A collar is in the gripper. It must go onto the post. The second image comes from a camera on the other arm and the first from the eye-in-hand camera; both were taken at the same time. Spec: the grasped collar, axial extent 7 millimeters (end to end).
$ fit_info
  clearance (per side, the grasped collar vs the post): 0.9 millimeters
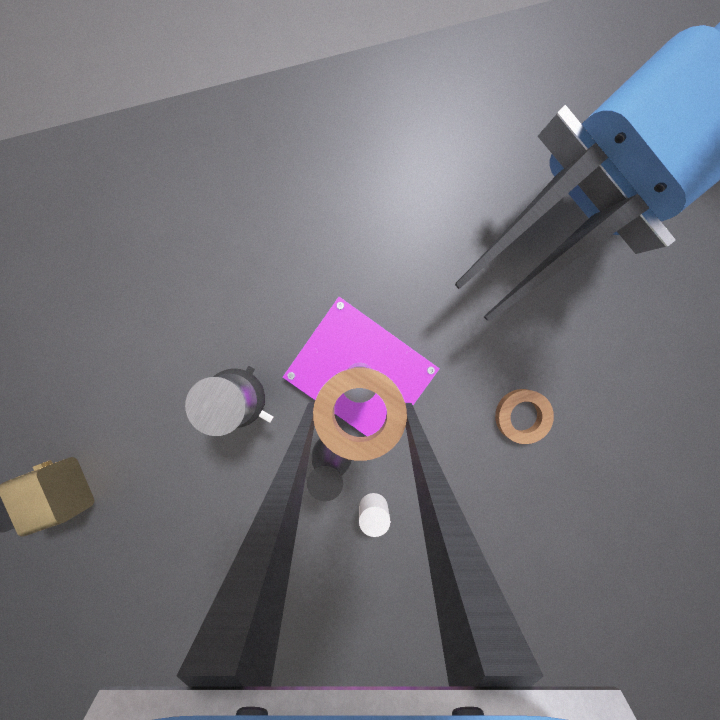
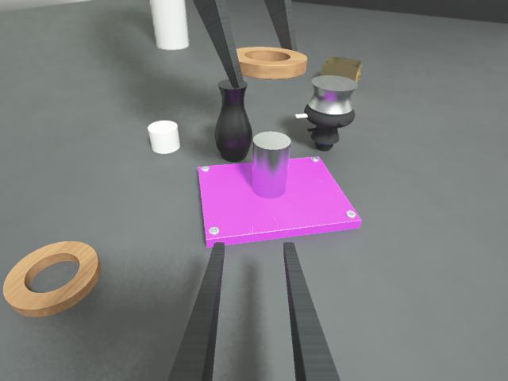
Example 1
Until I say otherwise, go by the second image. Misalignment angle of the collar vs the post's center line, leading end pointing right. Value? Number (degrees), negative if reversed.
-1
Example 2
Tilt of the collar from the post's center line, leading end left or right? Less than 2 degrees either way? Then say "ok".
ok
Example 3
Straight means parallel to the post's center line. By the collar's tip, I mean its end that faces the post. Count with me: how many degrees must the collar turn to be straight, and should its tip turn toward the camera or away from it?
2 degrees, away from the camera.
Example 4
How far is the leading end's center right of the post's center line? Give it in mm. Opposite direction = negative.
-5.7
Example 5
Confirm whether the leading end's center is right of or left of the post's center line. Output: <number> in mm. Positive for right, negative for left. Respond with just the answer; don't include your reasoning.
-5.7
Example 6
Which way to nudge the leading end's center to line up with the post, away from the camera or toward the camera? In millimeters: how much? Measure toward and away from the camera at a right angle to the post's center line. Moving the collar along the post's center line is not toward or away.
Toward, 4.4 mm
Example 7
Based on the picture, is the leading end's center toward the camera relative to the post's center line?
No
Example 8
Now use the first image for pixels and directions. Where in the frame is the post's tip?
(359, 384)
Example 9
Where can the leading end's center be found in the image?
(360, 411)
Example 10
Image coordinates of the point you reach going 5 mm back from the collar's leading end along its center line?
(359, 414)
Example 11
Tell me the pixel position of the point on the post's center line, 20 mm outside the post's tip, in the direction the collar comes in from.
(359, 389)
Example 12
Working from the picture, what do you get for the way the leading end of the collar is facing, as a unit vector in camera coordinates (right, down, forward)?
[0.04, -0.07, 1.00]
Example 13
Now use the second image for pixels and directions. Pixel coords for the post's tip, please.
(271, 140)
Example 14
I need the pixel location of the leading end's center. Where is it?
(266, 67)
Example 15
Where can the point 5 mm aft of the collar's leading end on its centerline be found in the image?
(267, 58)
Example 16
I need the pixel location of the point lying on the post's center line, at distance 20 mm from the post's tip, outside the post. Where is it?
(273, 111)
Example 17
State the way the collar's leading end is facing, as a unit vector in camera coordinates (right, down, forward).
[-0.04, 0.82, 0.58]
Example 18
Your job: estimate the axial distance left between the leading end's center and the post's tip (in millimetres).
45.5 mm
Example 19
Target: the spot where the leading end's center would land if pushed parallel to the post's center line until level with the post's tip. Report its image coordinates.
(263, 136)
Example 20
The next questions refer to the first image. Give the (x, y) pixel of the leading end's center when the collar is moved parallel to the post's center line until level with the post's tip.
(360, 395)
